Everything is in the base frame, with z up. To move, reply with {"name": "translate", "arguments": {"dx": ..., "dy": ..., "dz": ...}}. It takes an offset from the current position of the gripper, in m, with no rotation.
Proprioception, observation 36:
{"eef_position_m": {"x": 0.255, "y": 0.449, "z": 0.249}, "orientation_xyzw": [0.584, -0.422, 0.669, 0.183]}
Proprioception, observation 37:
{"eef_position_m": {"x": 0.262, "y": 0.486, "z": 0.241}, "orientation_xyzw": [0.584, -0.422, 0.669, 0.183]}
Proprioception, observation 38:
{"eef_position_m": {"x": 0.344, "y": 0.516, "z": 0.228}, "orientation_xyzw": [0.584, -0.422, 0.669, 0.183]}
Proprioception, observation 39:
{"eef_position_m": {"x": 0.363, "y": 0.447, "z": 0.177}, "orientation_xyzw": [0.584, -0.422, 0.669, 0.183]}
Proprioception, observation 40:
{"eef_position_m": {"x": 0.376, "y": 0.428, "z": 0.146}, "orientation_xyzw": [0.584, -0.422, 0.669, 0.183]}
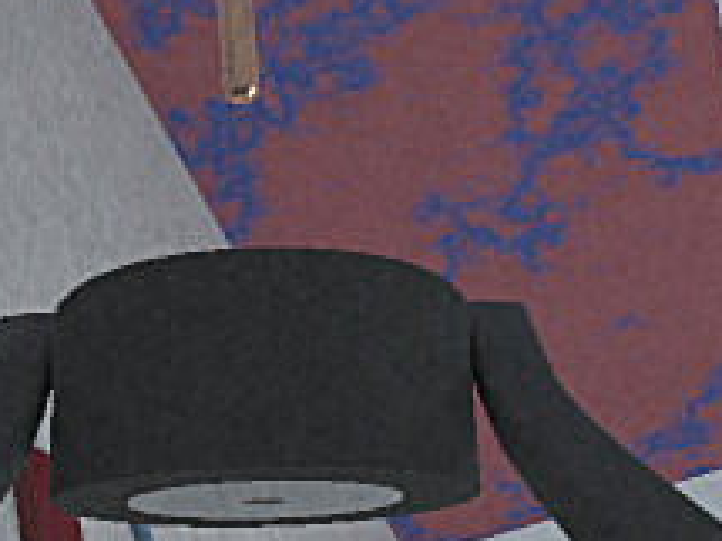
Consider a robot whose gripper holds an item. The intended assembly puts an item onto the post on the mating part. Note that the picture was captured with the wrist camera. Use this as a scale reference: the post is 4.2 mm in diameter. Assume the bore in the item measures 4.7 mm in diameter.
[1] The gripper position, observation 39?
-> {"x": 0.363, "y": 0.447, "z": 0.177}
